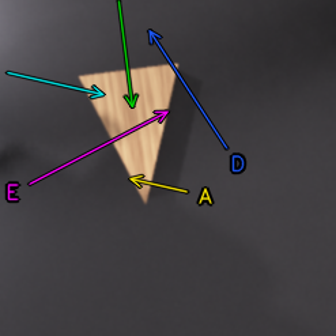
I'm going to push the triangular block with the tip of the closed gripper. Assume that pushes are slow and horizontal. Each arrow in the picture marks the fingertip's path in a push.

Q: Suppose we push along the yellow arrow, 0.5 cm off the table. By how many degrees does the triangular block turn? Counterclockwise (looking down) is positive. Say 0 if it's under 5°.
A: -31
